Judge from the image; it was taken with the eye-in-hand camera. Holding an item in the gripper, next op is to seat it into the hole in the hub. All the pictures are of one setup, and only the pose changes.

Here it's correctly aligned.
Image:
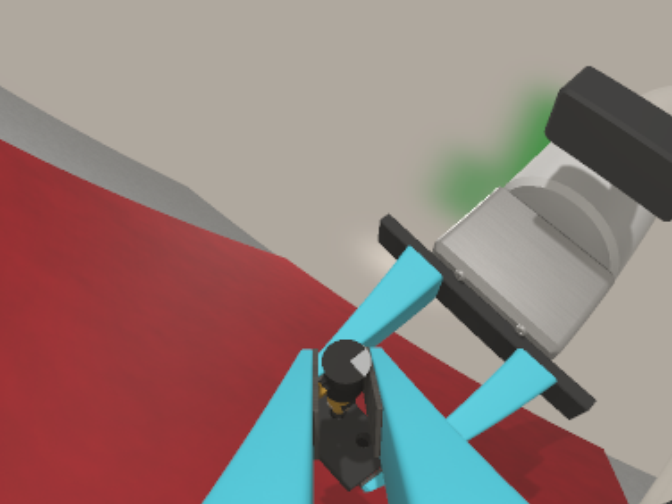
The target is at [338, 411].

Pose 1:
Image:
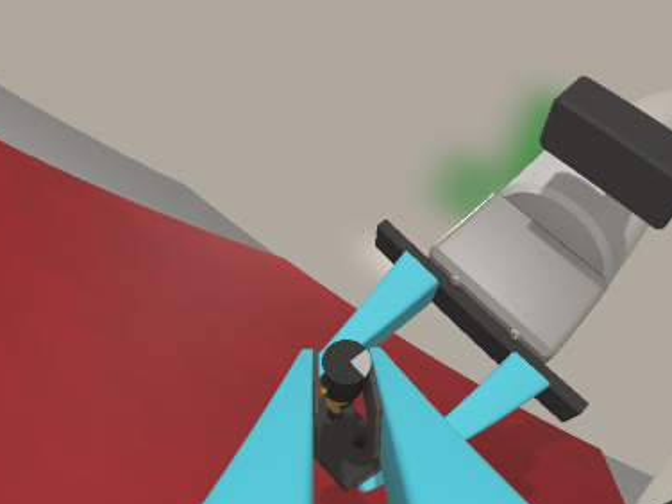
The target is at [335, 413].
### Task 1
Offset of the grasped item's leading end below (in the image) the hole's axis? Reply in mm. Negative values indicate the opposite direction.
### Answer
0.0
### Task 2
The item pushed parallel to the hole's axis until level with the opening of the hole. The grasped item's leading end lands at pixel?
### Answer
[336, 413]

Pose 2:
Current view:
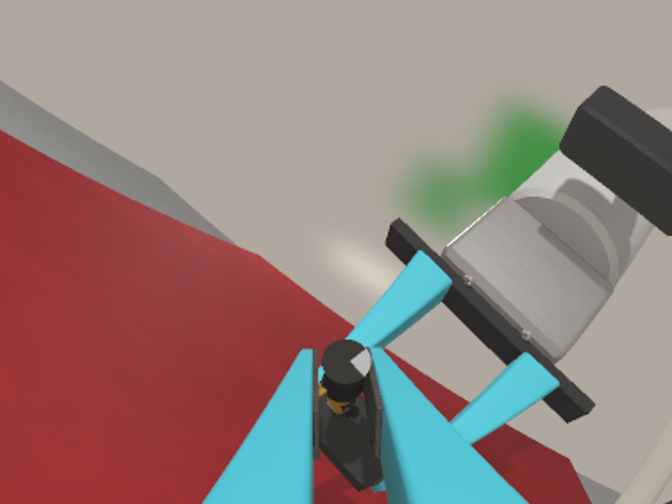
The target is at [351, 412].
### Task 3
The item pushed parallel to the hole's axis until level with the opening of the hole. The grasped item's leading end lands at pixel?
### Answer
[337, 412]

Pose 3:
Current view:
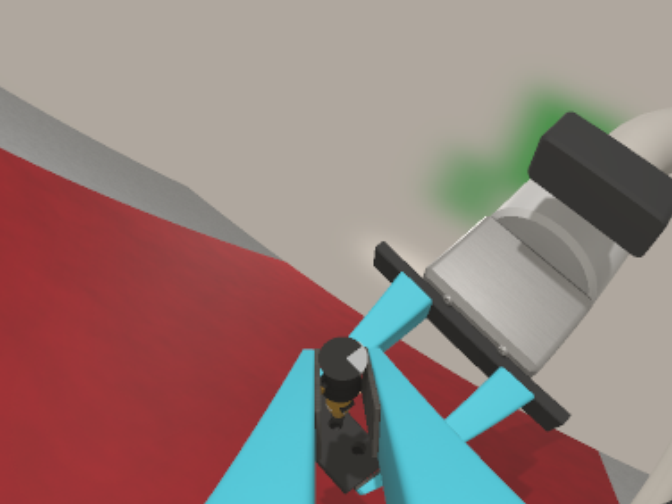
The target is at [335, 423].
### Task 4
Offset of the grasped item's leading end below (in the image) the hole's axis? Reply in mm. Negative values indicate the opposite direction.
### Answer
1.7
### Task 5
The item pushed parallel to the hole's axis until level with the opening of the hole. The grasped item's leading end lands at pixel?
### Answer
[336, 427]

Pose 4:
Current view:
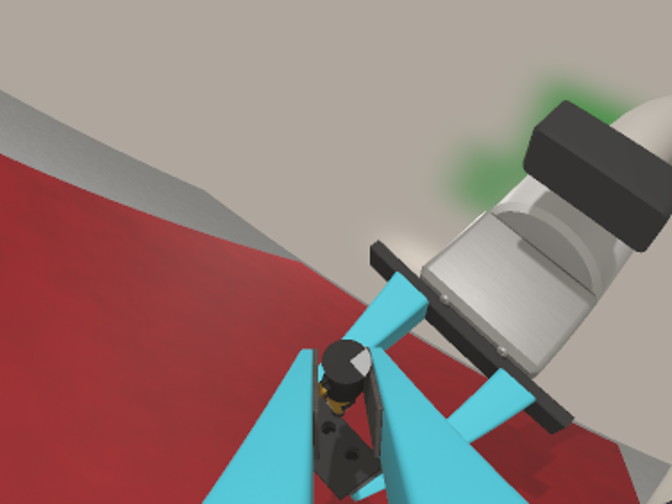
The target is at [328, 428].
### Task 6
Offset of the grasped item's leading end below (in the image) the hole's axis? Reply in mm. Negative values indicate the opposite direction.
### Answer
-2.8
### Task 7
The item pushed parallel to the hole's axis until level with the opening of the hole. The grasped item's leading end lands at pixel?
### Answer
[338, 421]

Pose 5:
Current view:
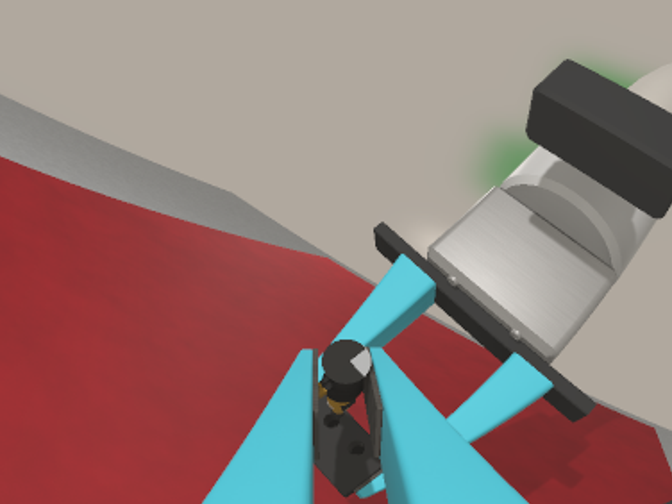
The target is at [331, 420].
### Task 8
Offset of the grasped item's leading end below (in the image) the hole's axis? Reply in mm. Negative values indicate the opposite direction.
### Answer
-2.2
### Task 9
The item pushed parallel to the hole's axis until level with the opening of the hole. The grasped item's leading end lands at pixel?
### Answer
[339, 415]
